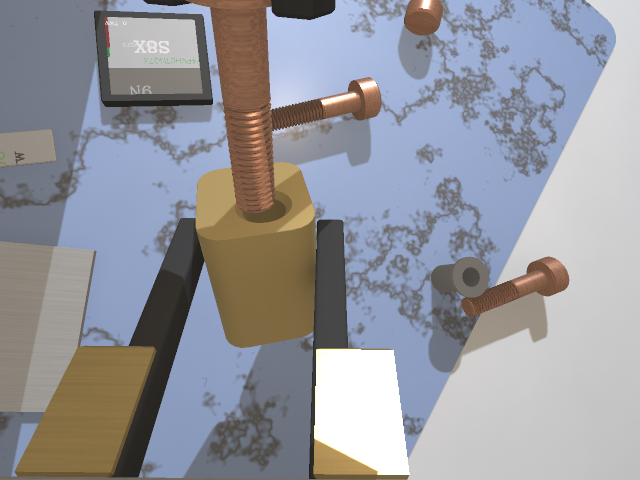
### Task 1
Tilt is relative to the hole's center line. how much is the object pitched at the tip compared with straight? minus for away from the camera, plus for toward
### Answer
-5°

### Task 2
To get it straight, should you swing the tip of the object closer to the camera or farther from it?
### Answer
closer

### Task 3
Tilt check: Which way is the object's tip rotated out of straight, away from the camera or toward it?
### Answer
The tip is rotated 5° away from the camera.

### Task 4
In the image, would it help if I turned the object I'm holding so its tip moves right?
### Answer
Yes

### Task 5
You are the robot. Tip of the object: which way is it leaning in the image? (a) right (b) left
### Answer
b

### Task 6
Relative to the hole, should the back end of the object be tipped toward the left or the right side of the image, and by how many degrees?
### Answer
Toward the left side, 2 degrees

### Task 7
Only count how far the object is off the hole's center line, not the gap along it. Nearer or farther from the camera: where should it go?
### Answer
nearer

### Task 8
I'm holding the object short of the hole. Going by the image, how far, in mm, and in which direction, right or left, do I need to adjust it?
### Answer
2 mm, right

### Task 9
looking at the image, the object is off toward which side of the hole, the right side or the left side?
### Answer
the left side
